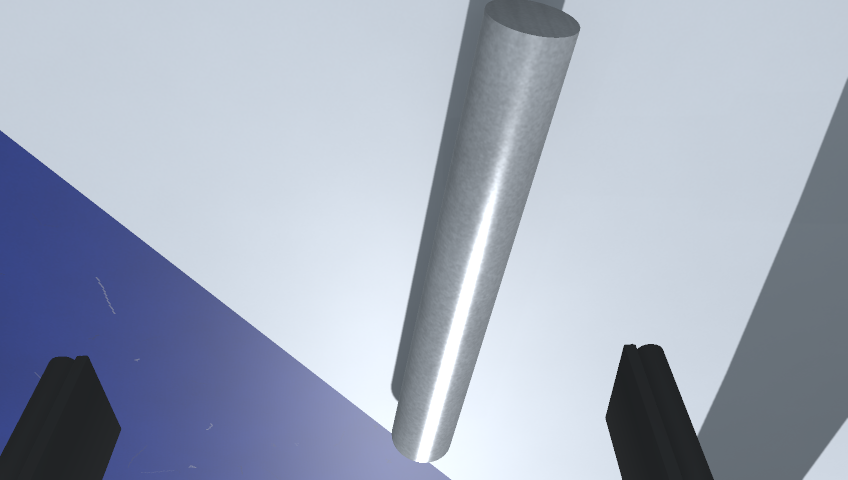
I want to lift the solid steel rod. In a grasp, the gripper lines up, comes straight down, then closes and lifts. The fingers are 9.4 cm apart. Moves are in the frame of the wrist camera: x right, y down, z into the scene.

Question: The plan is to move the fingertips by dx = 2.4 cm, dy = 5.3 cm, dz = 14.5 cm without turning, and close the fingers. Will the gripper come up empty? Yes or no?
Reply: Yes

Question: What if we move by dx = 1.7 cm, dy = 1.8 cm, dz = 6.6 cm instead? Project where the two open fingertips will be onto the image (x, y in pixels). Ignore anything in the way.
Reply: (274, 406) and (609, 398)

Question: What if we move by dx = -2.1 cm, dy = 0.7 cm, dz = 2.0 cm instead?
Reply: (54, 405) and (492, 396)

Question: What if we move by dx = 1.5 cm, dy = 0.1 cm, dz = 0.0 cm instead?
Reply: (186, 398) and (692, 387)

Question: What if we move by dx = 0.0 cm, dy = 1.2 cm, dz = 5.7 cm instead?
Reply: (204, 391) and (555, 383)

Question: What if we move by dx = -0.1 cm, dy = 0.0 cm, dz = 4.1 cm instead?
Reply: (181, 355) and (564, 347)

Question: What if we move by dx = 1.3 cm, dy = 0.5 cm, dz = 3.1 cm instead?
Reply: (225, 382) and (633, 374)
